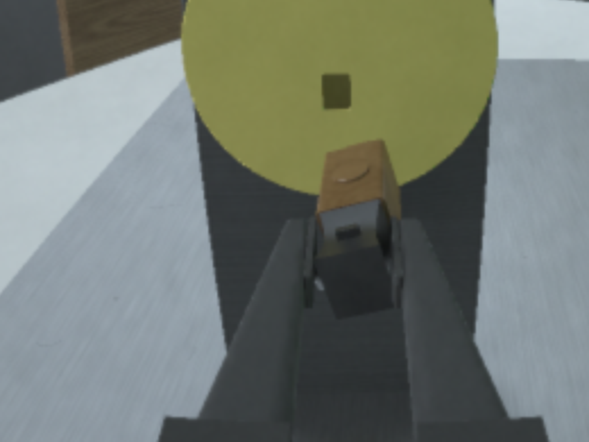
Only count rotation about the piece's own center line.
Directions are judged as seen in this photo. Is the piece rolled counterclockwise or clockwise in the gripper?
Counterclockwise
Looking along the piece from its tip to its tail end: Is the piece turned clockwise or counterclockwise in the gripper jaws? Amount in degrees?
Clockwise, 17 deg
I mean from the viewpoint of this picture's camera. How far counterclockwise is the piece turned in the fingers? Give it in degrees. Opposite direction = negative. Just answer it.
+17
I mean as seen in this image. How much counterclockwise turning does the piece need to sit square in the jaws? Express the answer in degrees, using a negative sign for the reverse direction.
-17
